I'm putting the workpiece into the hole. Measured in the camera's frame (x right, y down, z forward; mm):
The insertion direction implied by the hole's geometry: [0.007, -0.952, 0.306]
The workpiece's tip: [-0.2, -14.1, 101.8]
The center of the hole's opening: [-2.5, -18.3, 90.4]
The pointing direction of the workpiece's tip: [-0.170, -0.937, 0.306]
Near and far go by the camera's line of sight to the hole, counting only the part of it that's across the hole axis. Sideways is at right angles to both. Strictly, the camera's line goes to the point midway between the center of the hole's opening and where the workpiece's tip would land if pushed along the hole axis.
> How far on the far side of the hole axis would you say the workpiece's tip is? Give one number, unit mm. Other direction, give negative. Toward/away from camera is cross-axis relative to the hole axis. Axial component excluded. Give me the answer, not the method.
12.0
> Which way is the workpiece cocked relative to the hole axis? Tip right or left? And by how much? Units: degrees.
Left, 10 deg
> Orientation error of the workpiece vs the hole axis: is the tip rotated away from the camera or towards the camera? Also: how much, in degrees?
0 deg
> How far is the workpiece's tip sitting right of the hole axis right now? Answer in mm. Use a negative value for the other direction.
2.6
